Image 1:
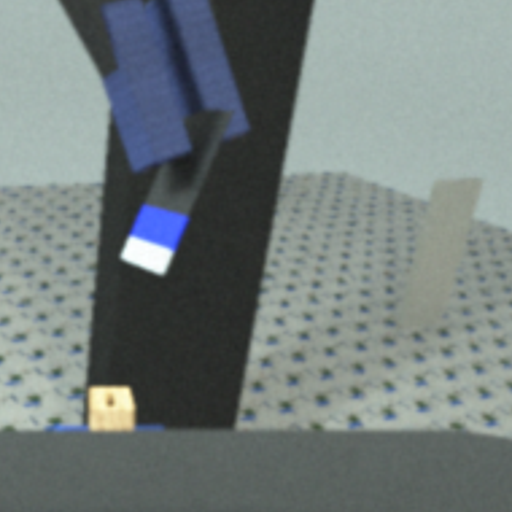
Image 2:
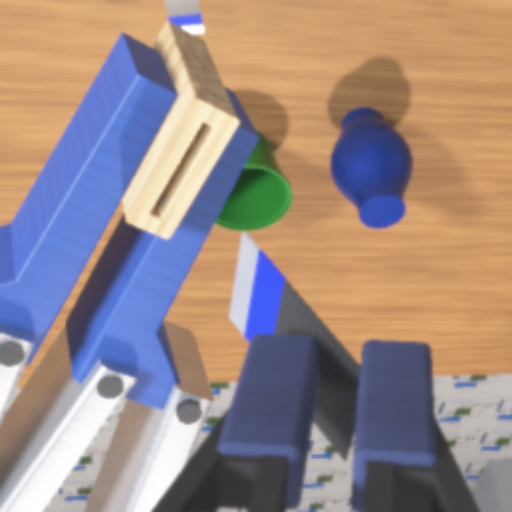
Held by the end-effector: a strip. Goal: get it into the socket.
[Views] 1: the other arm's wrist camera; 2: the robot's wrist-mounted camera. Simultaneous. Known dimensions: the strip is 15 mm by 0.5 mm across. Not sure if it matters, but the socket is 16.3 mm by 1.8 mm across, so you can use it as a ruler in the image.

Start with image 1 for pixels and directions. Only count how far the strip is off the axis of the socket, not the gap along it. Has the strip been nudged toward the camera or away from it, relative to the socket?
Toward it

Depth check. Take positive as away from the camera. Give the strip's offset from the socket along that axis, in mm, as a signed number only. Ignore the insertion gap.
-1

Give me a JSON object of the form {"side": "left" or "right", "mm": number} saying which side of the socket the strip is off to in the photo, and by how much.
{"side": "right", "mm": 5}

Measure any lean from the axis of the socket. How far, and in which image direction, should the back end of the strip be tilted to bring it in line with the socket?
23° to the left

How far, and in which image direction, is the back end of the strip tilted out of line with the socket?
23° to the right

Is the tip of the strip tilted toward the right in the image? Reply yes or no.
no

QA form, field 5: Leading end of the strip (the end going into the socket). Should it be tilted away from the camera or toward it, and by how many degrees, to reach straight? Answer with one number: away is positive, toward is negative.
2°
